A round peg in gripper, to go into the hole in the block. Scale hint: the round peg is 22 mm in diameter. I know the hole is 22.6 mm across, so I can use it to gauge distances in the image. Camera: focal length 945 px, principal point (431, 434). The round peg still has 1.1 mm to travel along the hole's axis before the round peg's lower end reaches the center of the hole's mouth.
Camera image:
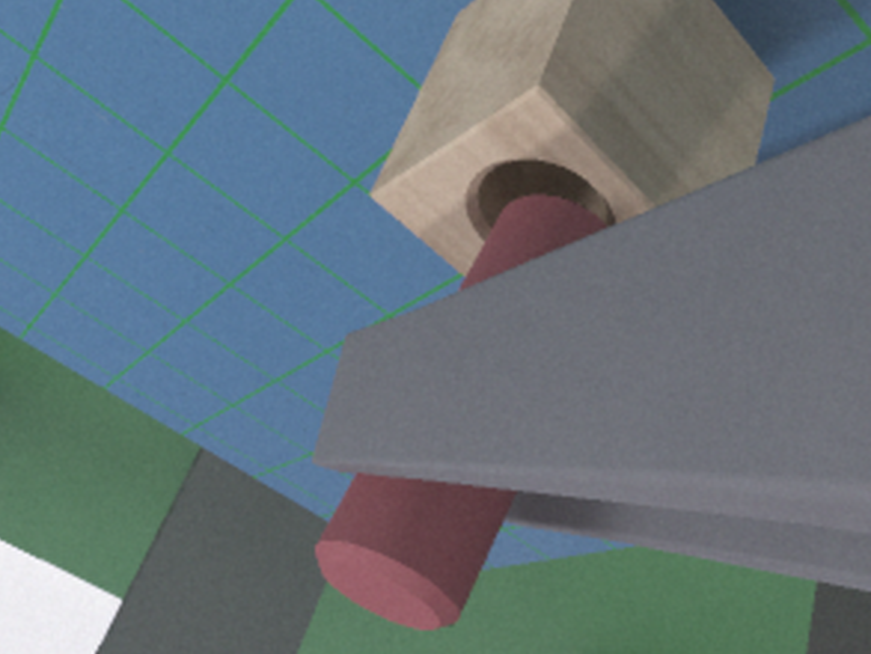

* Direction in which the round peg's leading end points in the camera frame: [0.42, -0.80, 0.44]
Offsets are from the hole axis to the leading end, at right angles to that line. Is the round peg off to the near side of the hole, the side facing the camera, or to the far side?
far
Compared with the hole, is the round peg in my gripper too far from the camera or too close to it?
It's too far from the camera.
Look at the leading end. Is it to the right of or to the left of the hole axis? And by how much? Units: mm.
4.7 mm right
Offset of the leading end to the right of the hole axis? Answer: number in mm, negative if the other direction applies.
4.7
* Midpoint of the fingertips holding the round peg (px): (440, 434)
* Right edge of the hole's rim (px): (602, 240)
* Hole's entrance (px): (539, 218)
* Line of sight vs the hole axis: 48.9°
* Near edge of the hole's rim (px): (554, 171)
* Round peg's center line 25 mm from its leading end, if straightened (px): (521, 355)
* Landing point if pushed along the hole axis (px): (564, 232)
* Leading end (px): (562, 237)
